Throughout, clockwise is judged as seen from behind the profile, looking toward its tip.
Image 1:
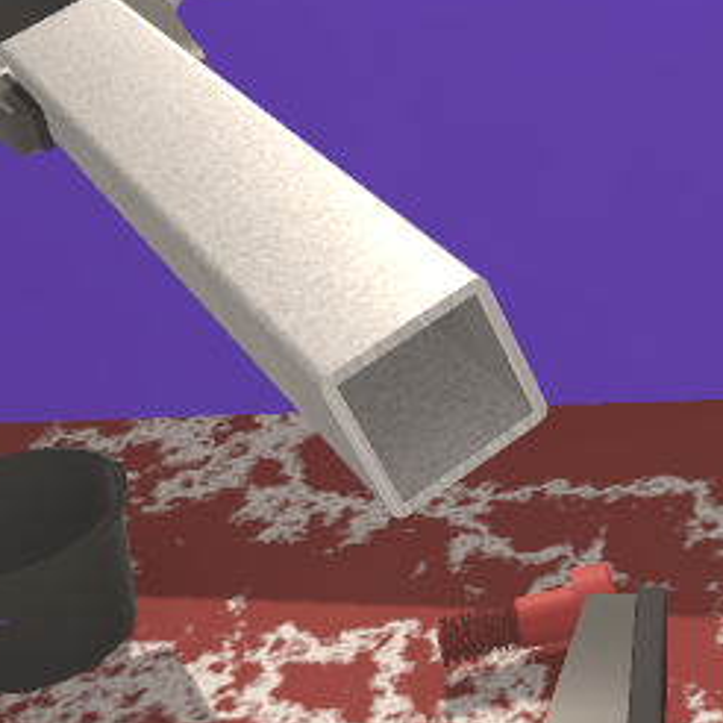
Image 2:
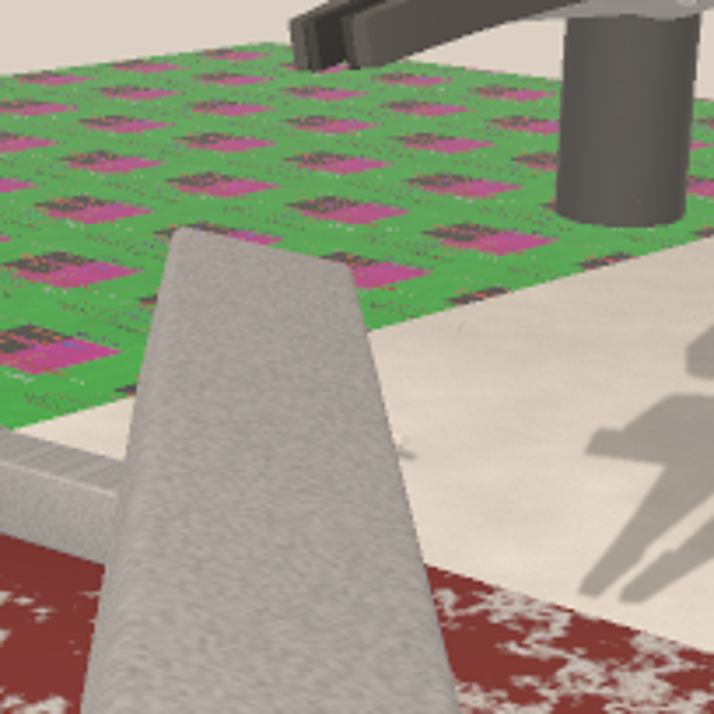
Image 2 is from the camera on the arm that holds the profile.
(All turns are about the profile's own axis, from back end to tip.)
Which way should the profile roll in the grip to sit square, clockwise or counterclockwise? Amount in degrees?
Counterclockwise, 13 deg

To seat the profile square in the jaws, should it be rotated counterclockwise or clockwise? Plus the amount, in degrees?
Counterclockwise, 13 deg
